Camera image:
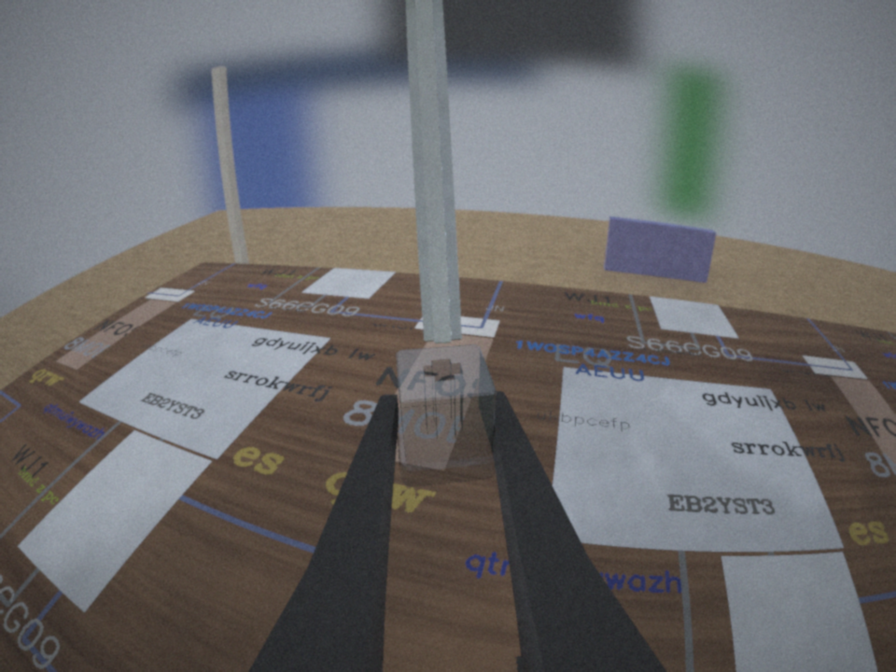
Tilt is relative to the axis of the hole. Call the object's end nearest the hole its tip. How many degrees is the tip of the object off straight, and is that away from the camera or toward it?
18°, toward the camera
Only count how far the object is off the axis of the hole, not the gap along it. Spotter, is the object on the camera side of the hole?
Yes
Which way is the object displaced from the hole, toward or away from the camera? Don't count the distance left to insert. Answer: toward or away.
toward
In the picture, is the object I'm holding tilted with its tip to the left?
No
